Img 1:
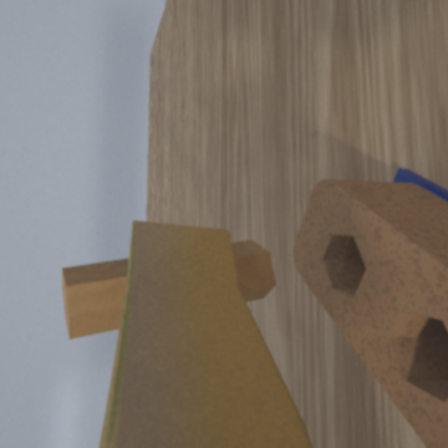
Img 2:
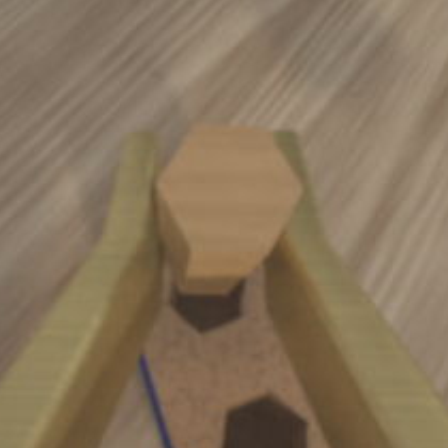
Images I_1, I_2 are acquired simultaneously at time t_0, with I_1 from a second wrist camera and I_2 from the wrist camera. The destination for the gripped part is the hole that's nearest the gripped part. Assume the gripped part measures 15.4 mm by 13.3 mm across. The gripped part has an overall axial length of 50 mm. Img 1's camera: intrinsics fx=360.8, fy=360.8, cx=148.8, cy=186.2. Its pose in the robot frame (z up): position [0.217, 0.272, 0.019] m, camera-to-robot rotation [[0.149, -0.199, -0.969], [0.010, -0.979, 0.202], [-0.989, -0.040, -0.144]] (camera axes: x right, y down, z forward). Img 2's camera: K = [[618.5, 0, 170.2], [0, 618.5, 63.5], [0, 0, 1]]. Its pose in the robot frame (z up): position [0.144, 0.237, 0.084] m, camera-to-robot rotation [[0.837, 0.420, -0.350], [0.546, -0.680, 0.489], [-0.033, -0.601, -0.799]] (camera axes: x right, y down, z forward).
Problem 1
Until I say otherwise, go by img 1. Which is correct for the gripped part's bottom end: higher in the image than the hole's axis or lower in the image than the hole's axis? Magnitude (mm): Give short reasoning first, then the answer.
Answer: Tip at (257, 268), hole at (340, 263)
Gap along the axis ≈ 24.1 mm
Pushed straight in, it lands at (340, 269)
Its miss has a component of 5.8 px toward the bottom of the picture
Scale that way ≈ 3.75 px/mm
Offset = 5.8 / 3.75 = 1.5 mm
=> lower, 1.5 mm
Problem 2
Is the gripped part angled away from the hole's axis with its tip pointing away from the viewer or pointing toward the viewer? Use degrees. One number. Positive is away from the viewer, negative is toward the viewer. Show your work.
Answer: If it were straight, the gripped part would be seen about 65° from end-on
It's seen about 57° from end-on
Its back end leans 65 - 57 = 8° toward the viewer, so its tip points away from the viewer
=> 8
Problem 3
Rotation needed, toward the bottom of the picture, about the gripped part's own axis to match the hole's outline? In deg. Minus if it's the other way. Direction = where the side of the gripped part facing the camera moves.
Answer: -21
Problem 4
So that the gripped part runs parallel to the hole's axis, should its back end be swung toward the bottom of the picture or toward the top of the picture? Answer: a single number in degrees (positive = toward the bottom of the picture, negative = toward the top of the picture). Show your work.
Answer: Tip at (257, 268)
50 mm back along its center line: (65, 303)
If it were straight, that would be at (64, 267)
The difference has a component of 34.4 px toward the bottom of the picture
At about 4.44 px/mm, that's 34.4 / 4.44 = 7.7 mm
Its back end leans asin(7.7 / 50) = 9° that way, so its tip points toward the top of the picture
=> -9
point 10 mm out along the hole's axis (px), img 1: (306, 263)
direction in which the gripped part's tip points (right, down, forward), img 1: [0.95, -0.08, 0.31]
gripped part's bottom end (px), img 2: (203, 254)
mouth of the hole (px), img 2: (207, 289)
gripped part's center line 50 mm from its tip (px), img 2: (229, 186)
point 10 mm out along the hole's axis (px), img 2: (207, 273)
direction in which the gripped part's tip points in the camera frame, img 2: [-0.01, 0.42, 0.91]
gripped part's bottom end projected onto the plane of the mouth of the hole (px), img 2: (202, 295)
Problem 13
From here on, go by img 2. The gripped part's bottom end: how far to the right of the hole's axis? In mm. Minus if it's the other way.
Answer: -0.9
